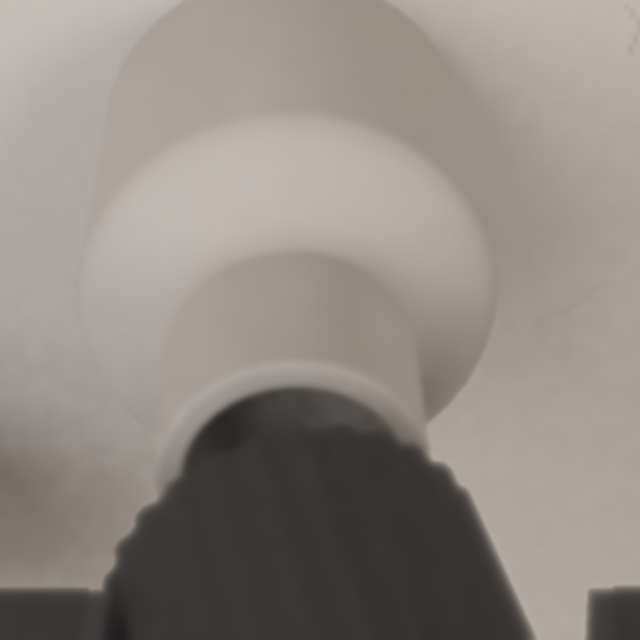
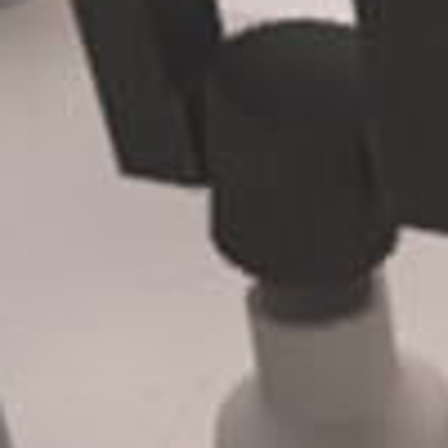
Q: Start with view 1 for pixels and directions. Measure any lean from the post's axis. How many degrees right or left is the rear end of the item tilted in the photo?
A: 11° right.
